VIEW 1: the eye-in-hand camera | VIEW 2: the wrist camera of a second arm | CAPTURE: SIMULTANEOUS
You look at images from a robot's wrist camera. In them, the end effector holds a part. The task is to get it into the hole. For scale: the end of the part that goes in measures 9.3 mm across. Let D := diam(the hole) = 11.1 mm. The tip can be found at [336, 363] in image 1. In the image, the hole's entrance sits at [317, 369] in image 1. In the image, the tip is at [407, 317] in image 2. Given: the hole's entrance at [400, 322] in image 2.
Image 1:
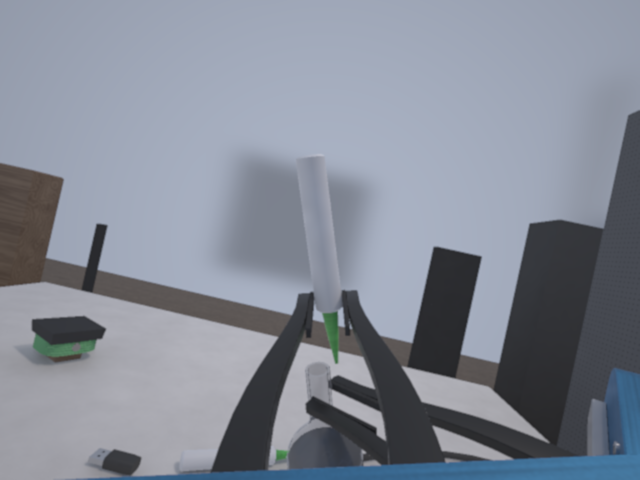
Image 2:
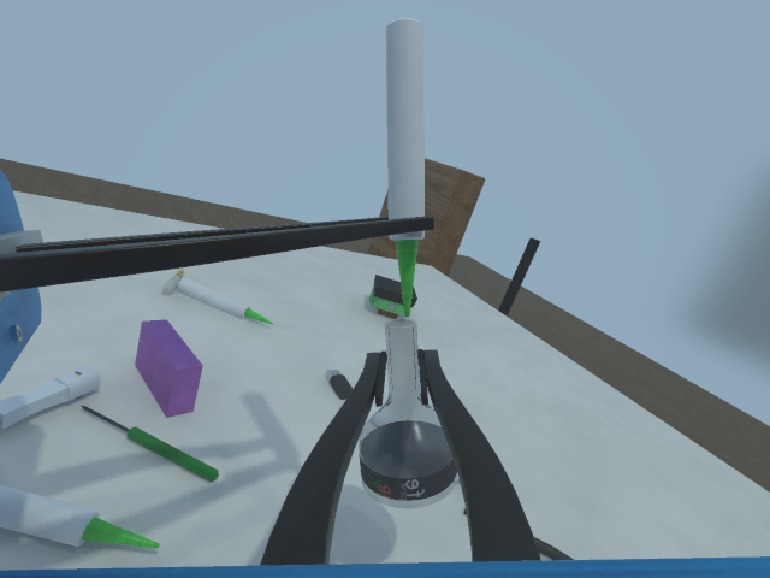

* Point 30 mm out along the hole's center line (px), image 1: [313, 320]
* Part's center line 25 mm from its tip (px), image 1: [331, 320]
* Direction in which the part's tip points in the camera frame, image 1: [0.13, 0.98, 0.16]
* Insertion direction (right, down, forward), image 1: [0.07, 0.96, 0.25]
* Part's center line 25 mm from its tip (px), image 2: [406, 256]
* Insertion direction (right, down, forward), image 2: [0.06, 0.97, 0.22]
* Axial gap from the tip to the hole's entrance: 0.0059 m
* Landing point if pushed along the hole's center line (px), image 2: [408, 330]
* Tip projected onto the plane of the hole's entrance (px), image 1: [337, 372]

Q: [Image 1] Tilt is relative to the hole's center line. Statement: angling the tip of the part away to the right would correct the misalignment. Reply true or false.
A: false

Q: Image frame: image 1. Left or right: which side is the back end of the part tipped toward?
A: Left

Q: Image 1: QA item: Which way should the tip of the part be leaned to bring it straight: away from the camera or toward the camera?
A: The tip should be leaned 6° away from the camera.

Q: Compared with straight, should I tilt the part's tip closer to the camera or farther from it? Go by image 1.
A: Farther from the camera.

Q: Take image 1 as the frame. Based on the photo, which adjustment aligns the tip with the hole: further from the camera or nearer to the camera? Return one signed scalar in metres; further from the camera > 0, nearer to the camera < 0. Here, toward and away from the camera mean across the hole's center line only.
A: 0.0045

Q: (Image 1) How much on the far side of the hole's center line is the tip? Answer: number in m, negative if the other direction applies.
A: -0.0045

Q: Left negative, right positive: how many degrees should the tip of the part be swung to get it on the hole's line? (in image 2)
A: 3°

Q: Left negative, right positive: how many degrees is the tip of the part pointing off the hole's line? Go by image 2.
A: -3°

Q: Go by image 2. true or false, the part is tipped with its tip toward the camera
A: true

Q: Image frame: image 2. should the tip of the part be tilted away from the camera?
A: yes
